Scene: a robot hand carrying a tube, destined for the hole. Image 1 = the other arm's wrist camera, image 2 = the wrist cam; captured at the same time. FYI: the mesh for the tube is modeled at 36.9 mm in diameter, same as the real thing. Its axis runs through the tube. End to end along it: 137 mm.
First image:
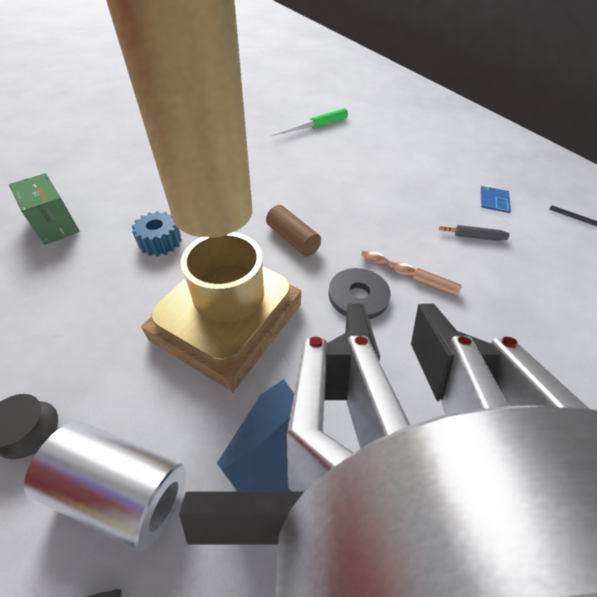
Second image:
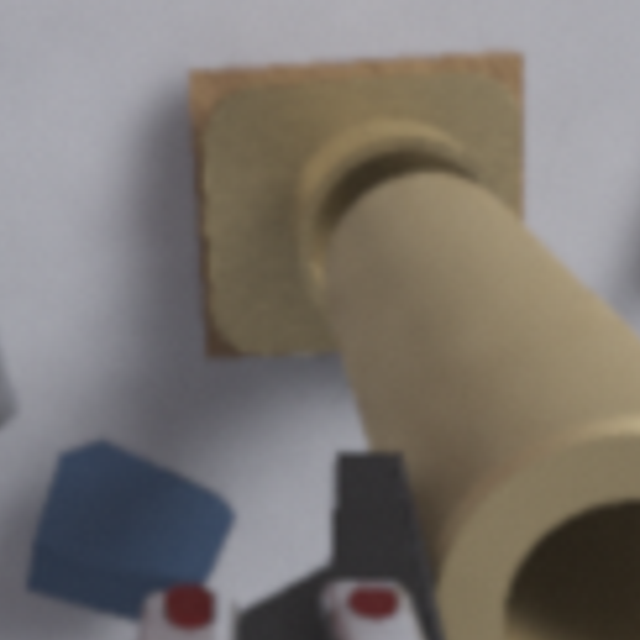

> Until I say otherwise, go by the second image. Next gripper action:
It's lined up and straight, so slide it straight in.
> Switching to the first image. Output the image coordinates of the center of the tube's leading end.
(212, 211)
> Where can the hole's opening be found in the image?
(222, 258)
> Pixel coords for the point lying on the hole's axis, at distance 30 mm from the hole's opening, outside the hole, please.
(213, 212)
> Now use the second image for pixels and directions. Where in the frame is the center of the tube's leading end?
(425, 276)
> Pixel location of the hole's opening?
(404, 243)
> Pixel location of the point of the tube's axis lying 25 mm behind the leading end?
(445, 310)
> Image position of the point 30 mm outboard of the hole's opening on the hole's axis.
(425, 276)
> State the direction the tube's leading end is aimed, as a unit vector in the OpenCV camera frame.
[0.01, -0.32, 0.95]
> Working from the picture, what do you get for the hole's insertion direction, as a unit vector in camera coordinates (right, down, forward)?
[0.00, -0.31, 0.95]
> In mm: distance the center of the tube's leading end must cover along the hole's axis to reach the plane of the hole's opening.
30.6 mm
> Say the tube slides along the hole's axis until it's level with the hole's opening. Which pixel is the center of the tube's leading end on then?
(404, 243)
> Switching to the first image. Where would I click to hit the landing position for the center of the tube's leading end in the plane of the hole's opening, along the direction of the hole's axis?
(221, 258)
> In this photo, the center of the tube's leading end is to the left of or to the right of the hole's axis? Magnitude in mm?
0.1 mm left
